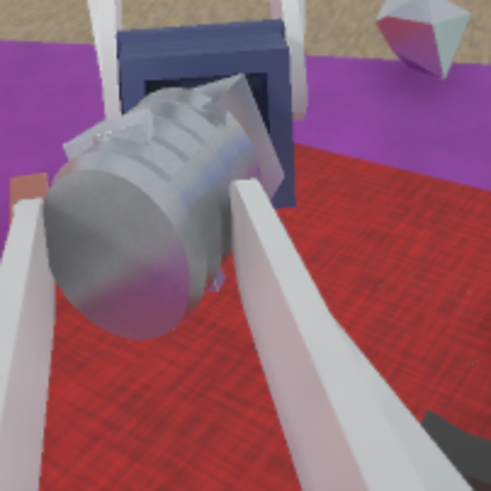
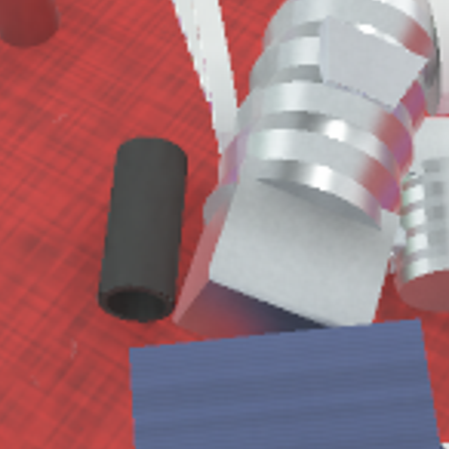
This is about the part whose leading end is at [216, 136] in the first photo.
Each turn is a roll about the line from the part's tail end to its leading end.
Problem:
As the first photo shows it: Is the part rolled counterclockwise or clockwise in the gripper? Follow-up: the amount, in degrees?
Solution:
19 degrees counterclockwise
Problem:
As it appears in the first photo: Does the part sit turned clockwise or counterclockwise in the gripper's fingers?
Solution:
Counterclockwise
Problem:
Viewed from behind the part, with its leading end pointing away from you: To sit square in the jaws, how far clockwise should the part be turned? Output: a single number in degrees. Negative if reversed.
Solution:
19
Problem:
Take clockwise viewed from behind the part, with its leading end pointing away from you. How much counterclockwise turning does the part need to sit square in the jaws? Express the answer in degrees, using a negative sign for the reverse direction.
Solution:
-19
